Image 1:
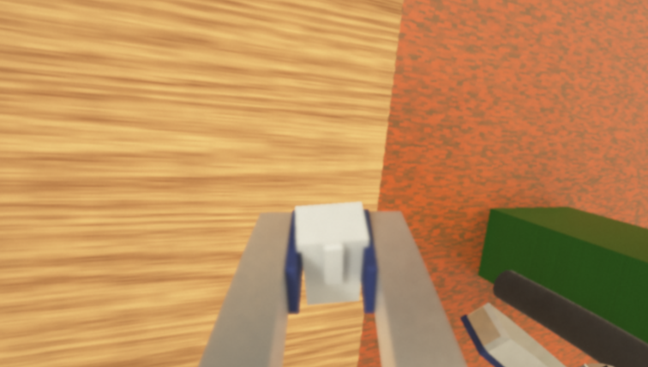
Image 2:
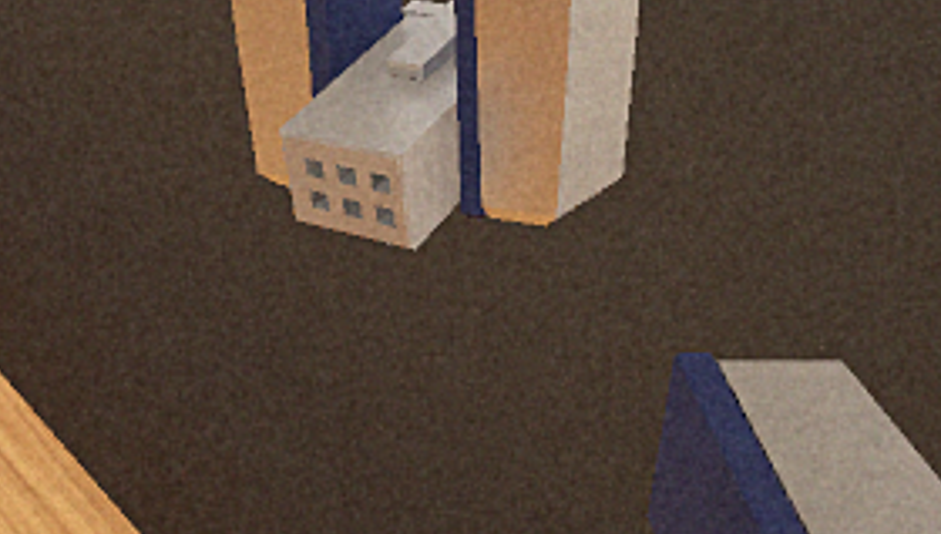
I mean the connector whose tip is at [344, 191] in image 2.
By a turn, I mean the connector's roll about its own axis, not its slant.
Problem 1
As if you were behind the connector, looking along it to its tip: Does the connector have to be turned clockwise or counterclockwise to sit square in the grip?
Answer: Clockwise
